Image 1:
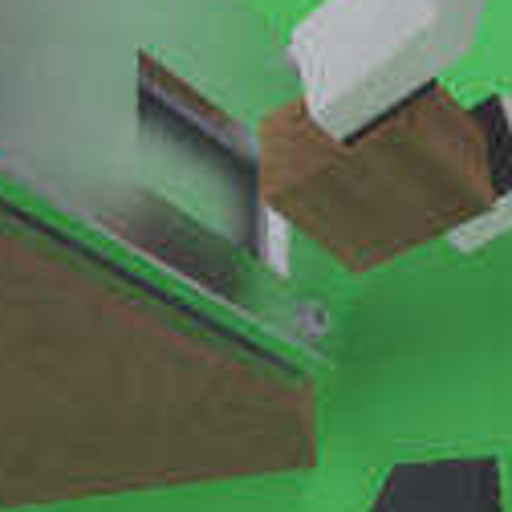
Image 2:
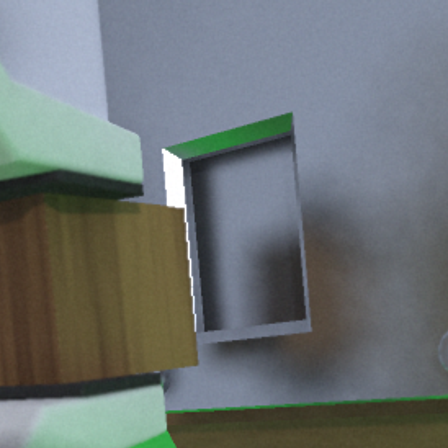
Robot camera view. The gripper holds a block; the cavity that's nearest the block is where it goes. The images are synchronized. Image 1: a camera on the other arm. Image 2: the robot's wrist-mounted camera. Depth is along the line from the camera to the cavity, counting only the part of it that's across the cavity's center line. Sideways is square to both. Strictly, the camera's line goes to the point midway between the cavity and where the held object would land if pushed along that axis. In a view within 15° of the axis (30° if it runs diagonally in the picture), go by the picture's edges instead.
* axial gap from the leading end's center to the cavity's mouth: 10 mm
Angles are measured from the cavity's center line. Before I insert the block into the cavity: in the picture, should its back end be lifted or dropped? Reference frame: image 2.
Lifted
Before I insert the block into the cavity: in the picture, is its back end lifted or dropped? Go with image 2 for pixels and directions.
Dropped
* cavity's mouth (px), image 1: (214,165)
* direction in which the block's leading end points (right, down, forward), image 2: [0.53, -0.11, 0.84]
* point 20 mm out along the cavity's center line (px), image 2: (129,222)
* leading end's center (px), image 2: (150,291)
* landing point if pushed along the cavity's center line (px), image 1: (252,229)
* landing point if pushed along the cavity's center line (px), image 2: (199,293)
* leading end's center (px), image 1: (308,198)
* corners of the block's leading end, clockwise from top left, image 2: (103,221), (184,207), (198,365), (118,369)
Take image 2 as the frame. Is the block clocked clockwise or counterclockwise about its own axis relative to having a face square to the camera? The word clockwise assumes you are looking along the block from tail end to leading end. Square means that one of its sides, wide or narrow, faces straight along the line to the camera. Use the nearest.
counterclockwise
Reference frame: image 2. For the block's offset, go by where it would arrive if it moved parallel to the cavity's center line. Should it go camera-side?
Yes.
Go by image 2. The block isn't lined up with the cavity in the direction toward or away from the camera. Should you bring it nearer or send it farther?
Nearer
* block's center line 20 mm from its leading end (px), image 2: (29,294)
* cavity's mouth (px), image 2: (233,235)
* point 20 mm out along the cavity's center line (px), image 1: (327,100)
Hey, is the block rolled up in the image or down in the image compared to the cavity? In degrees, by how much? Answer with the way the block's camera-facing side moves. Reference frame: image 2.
down, 2 deg
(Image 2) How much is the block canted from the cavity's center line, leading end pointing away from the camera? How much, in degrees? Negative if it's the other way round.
1
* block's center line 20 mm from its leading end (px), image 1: (429,136)
